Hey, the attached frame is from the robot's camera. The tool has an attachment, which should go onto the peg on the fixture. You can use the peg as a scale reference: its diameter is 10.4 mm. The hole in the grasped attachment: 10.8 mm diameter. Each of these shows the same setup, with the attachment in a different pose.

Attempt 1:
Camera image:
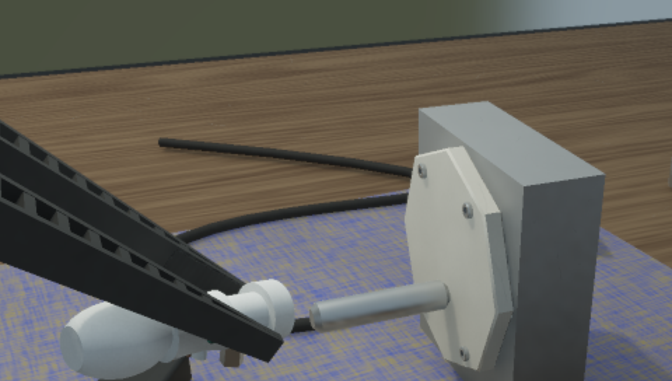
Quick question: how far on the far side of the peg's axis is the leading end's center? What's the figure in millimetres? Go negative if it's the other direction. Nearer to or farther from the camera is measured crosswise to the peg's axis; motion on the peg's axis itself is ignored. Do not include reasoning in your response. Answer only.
+1.1
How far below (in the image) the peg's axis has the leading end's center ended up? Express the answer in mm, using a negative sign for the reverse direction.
-5.2
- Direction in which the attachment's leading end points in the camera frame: [0.63, -0.18, 0.76]

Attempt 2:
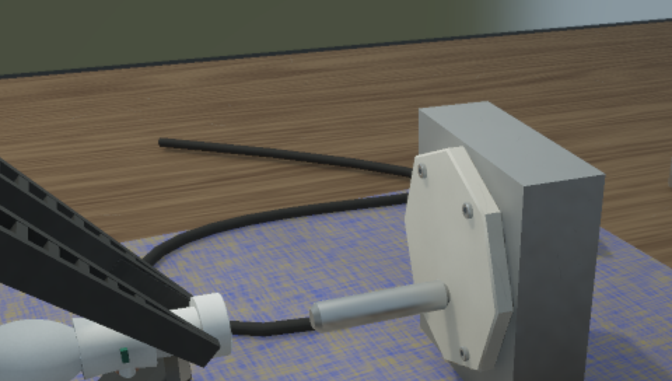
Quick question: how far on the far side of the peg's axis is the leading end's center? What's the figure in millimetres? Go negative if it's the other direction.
-6.1
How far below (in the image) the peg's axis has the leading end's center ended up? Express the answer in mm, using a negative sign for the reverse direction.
-3.6
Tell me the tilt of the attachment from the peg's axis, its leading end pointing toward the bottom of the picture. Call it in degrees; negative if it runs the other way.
+0.7
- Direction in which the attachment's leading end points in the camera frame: [0.89, -0.18, 0.42]

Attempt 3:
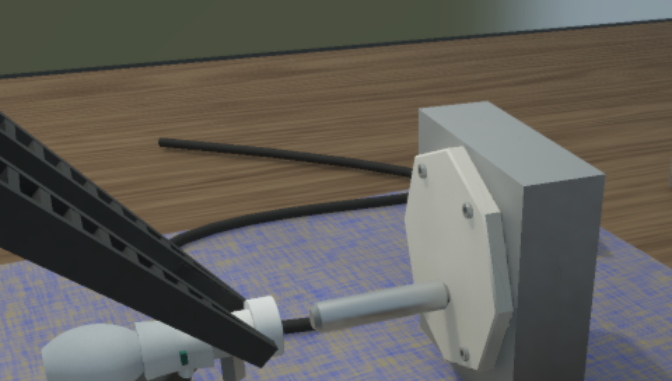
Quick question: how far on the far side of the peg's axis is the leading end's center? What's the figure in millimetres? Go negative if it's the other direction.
0.0
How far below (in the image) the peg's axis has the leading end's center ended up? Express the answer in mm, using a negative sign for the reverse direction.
0.0
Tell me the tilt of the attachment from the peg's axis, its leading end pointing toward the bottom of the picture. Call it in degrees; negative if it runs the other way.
0.0
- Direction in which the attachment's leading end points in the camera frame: [0.91, -0.20, 0.36]

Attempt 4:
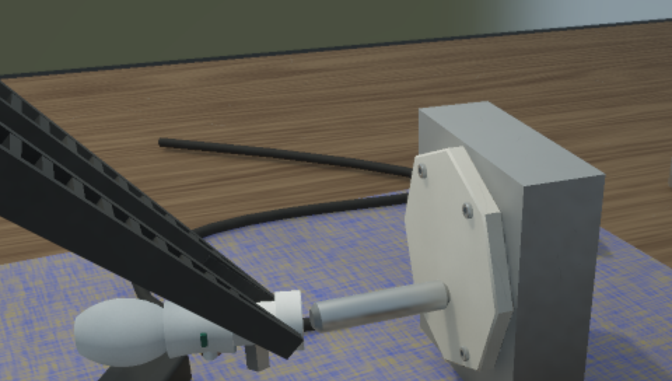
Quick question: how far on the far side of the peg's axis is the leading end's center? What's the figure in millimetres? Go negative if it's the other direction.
0.0
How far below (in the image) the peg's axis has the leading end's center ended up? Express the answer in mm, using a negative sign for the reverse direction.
-0.1
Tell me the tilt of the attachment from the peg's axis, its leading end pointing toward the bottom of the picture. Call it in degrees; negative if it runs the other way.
+7.0
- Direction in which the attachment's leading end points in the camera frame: [0.98, -0.07, 0.17]

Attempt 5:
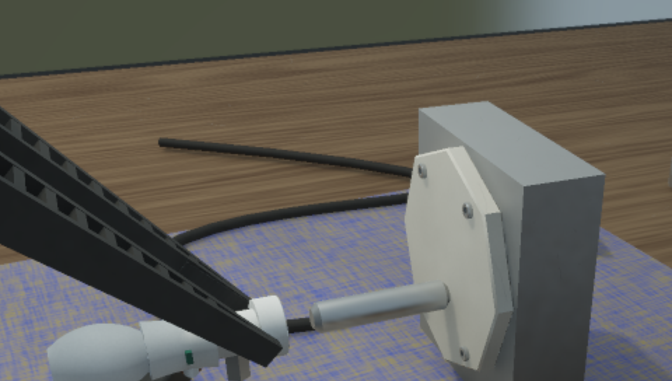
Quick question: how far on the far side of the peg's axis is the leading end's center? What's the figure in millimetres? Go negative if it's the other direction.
-0.1
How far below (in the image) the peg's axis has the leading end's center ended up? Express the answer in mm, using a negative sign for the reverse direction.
+0.1
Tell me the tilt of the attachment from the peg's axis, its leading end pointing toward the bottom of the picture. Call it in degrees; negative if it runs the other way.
-0.1
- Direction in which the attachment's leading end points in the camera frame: [0.91, -0.20, 0.36]

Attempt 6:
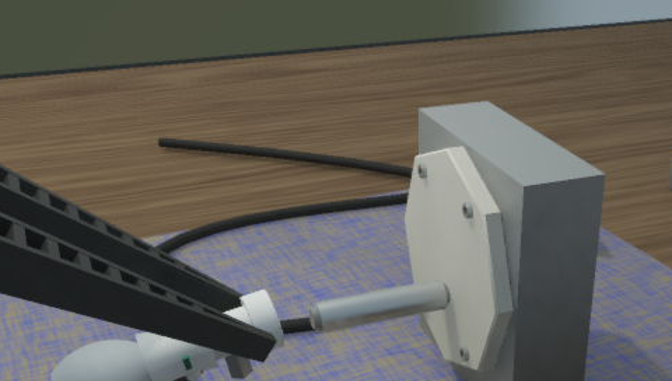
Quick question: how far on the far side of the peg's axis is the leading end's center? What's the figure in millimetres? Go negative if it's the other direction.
+4.0
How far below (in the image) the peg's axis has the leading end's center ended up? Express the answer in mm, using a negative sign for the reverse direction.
-2.7
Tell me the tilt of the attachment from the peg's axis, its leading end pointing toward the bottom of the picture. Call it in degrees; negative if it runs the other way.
-8.4
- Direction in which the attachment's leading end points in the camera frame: [0.90, -0.34, 0.28]
